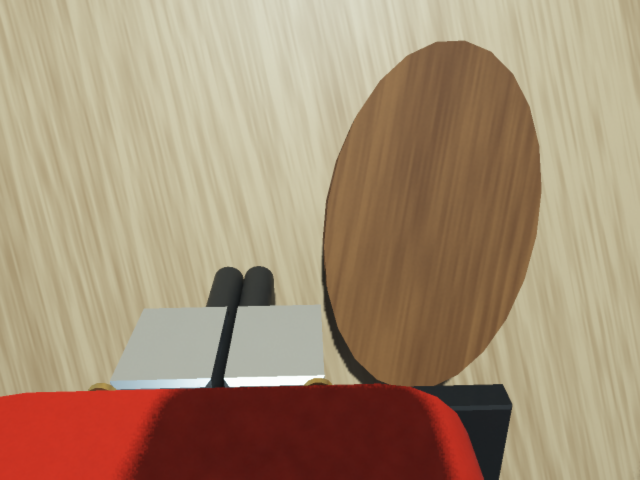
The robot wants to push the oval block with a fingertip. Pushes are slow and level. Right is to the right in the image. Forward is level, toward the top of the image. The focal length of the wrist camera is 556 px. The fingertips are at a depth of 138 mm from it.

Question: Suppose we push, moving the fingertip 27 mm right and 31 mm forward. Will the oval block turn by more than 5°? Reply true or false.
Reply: true
